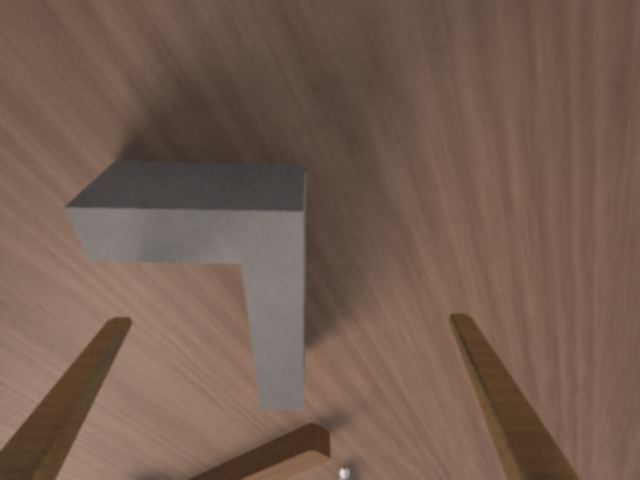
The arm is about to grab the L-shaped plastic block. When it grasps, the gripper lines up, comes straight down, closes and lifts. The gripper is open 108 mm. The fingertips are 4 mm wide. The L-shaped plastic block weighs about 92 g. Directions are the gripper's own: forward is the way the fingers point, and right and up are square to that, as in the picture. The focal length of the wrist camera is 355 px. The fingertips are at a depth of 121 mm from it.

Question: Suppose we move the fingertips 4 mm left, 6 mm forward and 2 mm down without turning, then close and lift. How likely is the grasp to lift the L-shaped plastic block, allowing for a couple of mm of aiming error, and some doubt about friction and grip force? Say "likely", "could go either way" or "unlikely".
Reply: could go either way

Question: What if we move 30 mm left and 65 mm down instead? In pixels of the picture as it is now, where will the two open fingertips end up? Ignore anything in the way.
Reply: (109, 419) and (351, 416)
